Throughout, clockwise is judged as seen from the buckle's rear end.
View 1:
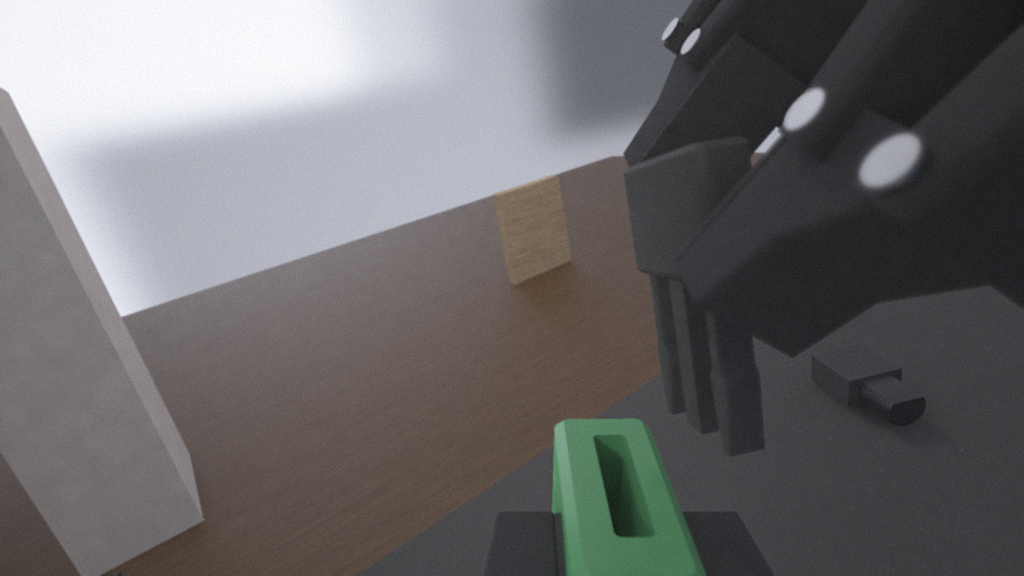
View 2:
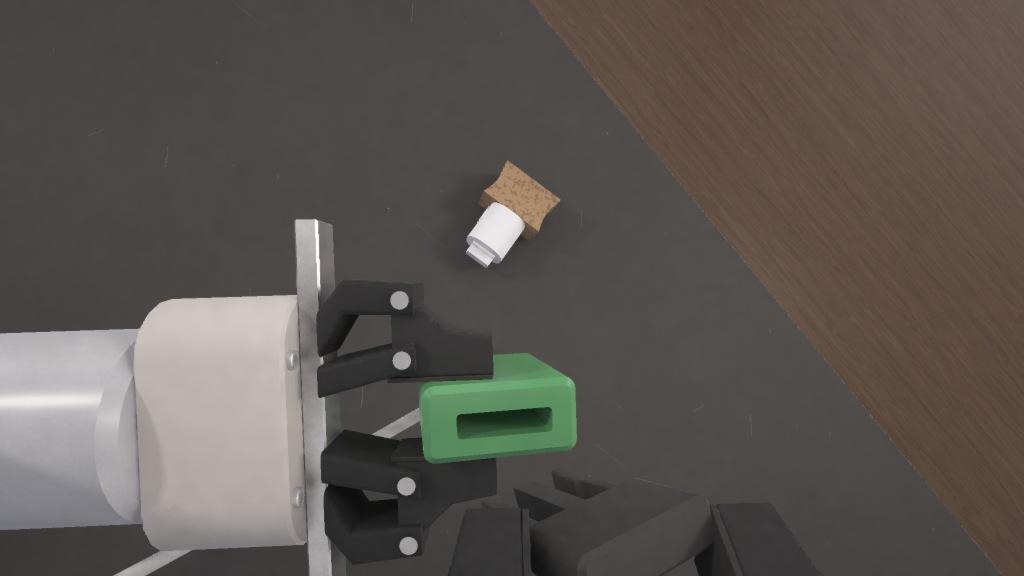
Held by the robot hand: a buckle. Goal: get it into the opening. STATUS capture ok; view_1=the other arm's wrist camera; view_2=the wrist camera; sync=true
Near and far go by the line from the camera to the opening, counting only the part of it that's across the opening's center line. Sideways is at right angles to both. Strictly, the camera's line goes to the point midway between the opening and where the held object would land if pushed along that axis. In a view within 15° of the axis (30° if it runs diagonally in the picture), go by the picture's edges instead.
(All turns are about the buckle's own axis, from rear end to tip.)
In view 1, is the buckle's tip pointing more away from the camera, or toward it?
away

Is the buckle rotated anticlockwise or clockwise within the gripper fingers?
anticlockwise

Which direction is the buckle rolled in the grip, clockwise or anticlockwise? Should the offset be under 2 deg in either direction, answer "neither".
anticlockwise
